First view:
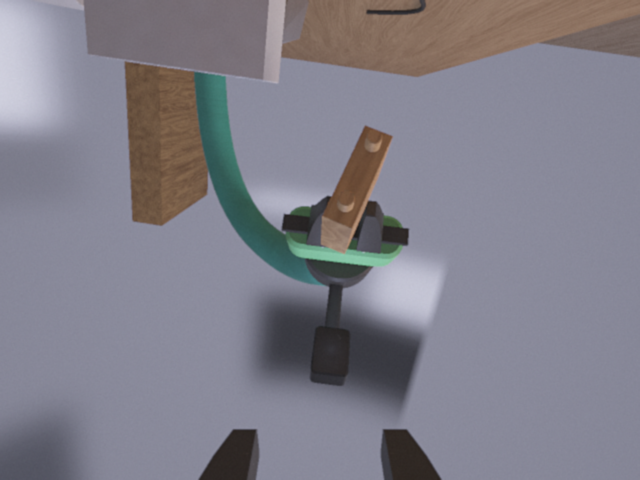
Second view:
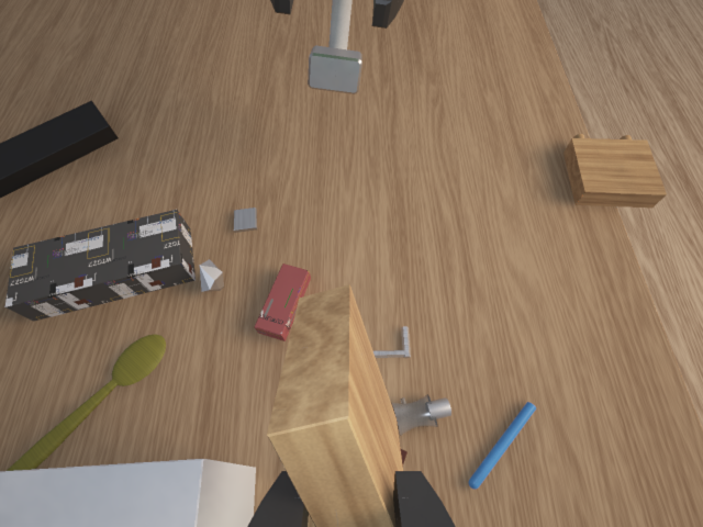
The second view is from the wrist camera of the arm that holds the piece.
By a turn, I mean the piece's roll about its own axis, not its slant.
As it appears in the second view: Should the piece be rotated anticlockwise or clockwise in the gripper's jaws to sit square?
Clockwise
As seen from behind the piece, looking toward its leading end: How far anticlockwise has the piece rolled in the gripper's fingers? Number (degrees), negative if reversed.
17
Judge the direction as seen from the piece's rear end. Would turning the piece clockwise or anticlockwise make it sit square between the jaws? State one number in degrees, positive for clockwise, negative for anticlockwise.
17
